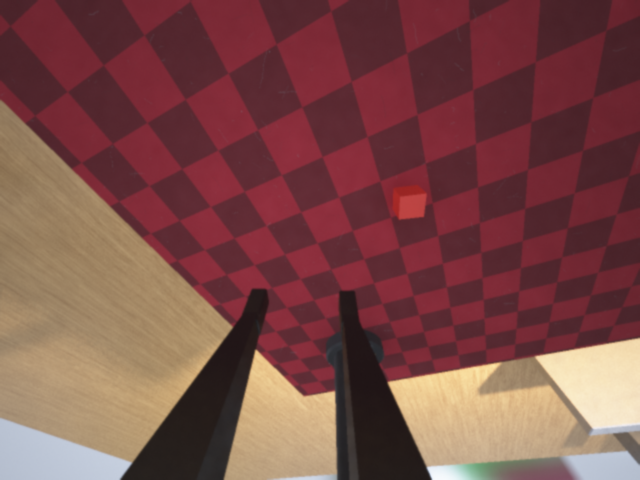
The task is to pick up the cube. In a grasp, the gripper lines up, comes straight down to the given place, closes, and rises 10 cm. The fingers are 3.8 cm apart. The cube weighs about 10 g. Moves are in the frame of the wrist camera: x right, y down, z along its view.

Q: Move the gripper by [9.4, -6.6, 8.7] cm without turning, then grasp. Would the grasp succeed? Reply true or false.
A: true

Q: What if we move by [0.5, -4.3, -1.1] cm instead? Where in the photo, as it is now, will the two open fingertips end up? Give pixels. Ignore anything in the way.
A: [272, 213] and [349, 215]

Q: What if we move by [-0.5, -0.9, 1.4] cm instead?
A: [266, 274] and [329, 275]

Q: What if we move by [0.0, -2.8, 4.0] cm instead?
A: [281, 243] and [333, 244]

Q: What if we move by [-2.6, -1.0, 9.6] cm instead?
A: [264, 260] and [303, 261]
